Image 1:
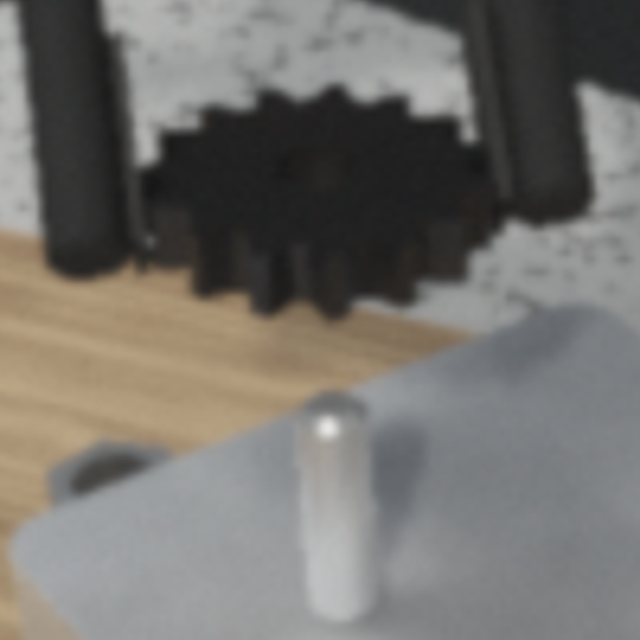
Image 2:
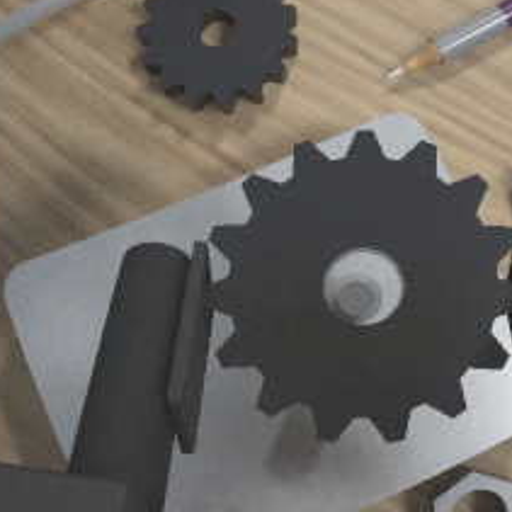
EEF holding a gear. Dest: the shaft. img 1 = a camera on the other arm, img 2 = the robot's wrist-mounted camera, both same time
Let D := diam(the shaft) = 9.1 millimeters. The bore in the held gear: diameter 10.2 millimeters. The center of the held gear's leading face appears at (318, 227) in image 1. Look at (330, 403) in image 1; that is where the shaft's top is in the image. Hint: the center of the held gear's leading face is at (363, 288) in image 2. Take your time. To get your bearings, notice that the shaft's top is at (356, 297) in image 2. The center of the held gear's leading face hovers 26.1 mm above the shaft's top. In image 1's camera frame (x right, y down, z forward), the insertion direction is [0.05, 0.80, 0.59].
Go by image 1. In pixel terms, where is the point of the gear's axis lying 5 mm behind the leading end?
(318, 190)
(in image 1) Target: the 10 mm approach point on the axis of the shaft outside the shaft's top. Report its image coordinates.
(325, 337)
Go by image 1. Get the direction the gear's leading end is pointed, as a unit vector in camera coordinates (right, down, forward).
[0.01, 0.82, 0.58]
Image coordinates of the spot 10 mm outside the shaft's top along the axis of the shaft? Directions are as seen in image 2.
(358, 295)
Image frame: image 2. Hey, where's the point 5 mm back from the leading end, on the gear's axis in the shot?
(363, 287)
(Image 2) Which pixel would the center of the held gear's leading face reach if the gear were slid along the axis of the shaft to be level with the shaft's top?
(356, 295)
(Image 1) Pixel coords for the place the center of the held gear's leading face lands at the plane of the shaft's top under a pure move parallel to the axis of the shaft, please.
(331, 405)
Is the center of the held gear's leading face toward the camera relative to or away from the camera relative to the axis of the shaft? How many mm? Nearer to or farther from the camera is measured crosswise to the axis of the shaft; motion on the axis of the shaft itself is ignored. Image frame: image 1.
0 mm
